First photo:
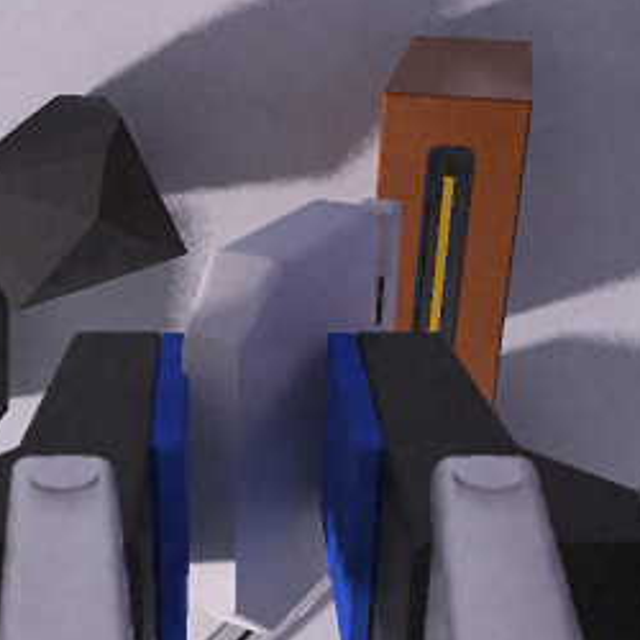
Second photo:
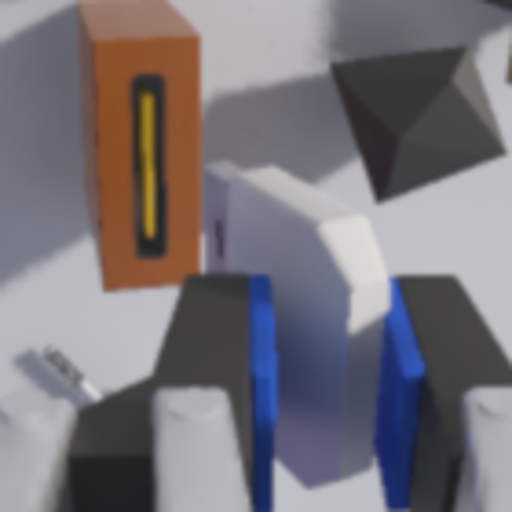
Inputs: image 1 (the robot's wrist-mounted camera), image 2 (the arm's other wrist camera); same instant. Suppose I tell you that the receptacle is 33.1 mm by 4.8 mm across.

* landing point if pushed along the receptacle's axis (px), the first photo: (404, 247)
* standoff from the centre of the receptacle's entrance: 36.7 mm
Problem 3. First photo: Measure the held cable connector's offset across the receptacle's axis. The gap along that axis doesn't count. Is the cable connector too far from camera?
No
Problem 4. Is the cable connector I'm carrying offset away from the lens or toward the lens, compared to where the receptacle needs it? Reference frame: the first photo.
It's offset toward the lens.
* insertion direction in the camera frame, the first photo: [0.22, -0.42, 0.88]
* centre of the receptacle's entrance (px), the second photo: (149, 169)
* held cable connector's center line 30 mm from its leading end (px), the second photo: (337, 364)
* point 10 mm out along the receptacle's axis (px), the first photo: (434, 299)
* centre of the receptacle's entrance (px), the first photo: (439, 275)
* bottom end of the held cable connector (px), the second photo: (216, 270)
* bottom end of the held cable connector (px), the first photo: (376, 348)
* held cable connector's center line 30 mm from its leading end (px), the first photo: (240, 455)
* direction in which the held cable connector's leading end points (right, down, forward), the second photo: [-0.50, -0.45, 0.74]
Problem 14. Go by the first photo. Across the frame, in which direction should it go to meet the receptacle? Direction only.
right
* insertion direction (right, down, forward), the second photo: [-0.22, -0.51, 0.84]
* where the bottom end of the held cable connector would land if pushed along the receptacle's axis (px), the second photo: (177, 185)
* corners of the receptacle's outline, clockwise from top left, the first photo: (433, 149), (471, 152), (444, 391), (410, 387)
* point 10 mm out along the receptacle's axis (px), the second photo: (157, 188)
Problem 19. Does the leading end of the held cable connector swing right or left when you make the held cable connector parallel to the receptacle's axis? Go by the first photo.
left
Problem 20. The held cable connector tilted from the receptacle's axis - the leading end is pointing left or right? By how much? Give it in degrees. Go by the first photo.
right, 17.3°
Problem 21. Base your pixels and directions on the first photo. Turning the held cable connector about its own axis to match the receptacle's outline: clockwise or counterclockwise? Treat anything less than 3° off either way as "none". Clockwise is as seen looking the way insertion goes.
none
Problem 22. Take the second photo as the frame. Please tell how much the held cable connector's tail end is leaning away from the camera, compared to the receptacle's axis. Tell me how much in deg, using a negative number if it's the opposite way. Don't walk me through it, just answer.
6.4
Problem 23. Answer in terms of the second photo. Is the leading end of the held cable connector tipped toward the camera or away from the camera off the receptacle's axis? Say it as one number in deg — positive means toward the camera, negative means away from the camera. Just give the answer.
6.4
